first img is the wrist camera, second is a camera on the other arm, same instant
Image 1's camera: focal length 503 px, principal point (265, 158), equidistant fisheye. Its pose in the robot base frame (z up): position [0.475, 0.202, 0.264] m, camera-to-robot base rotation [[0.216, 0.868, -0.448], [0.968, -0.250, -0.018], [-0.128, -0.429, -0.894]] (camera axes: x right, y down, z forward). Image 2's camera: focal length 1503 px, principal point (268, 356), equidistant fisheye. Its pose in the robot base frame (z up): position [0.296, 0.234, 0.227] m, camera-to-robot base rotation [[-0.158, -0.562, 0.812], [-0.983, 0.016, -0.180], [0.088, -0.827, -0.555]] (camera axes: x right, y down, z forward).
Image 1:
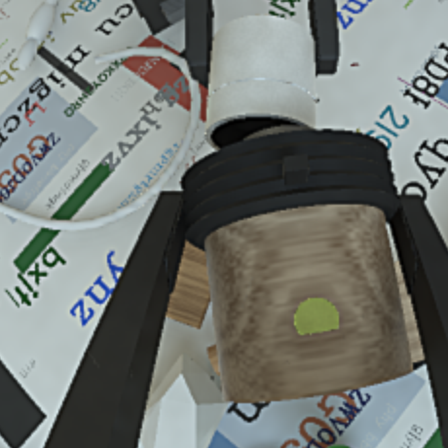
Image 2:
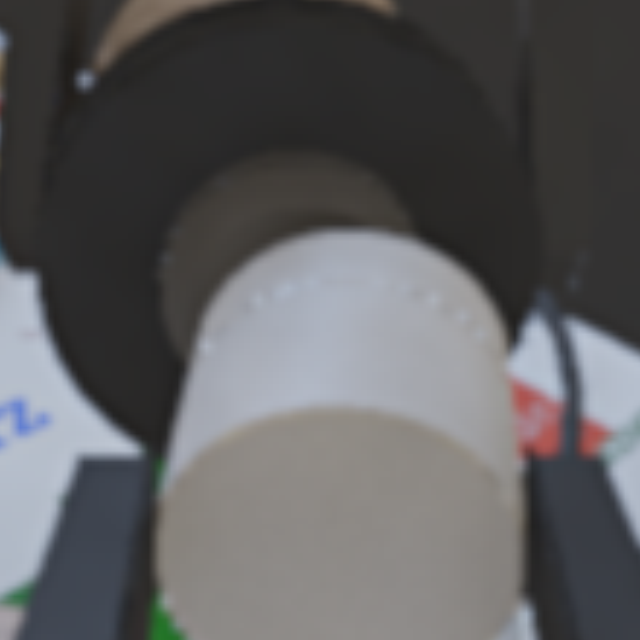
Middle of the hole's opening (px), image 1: (261, 139)
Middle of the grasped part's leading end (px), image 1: (280, 144)
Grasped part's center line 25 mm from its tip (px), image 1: (296, 240)
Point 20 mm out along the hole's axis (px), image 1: (259, 212)
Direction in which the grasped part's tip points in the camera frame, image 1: [-0.14, -0.92, 0.37]
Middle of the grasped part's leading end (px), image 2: (299, 313)
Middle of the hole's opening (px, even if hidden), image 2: (352, 373)
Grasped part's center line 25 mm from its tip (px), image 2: (278, 207)
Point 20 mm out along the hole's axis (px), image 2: (358, 278)
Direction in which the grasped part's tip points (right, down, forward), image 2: [0.07, 0.49, -0.87]
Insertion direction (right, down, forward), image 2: [-0.08, 0.50, -0.86]
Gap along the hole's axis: 3.5 mm
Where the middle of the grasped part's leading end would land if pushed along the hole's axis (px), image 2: (297, 330)
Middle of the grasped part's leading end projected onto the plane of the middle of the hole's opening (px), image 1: (280, 132)

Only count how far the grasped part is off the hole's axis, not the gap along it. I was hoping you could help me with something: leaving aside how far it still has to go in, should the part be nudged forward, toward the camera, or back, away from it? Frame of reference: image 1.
back

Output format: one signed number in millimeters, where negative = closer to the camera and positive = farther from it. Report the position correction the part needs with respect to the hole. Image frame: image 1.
4.6

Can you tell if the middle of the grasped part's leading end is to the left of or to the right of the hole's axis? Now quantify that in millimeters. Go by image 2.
5.6 mm left

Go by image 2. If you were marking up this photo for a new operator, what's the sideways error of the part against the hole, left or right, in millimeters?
Left, 5.6 mm
